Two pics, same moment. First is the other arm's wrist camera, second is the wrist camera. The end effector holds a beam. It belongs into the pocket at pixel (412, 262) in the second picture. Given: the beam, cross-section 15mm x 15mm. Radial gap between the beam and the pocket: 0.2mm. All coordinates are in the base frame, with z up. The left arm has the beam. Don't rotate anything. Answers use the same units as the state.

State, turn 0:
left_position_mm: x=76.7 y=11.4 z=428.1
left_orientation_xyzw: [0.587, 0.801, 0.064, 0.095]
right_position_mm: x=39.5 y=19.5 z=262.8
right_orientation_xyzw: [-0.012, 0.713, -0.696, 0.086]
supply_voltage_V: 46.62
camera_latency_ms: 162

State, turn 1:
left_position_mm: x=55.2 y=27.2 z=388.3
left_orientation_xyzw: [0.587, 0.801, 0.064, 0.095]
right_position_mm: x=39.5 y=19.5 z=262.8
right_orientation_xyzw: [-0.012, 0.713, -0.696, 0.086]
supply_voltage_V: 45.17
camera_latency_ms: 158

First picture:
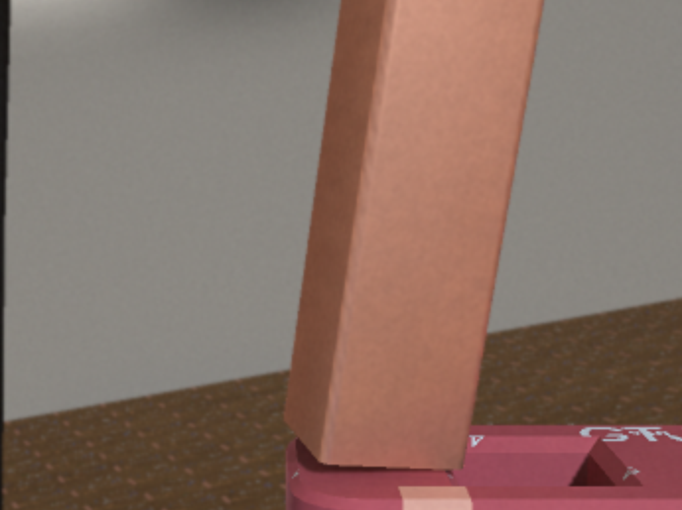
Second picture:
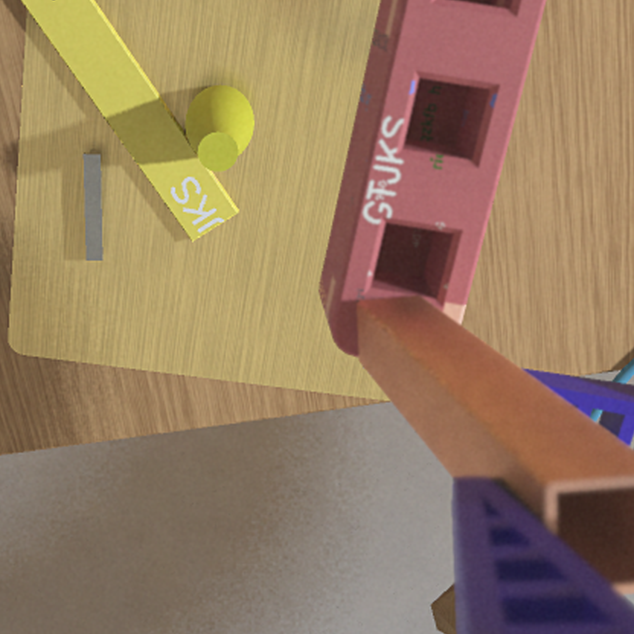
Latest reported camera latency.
158 ms

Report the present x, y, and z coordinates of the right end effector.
x=39.5 y=19.5 z=262.8
